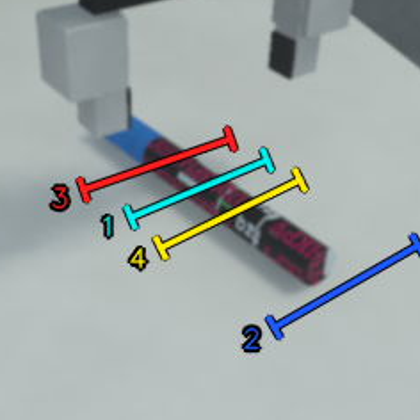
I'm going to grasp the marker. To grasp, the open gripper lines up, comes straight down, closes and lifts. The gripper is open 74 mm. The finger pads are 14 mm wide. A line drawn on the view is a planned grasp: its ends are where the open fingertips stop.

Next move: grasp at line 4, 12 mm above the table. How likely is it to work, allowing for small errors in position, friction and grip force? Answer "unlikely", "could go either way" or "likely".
unlikely
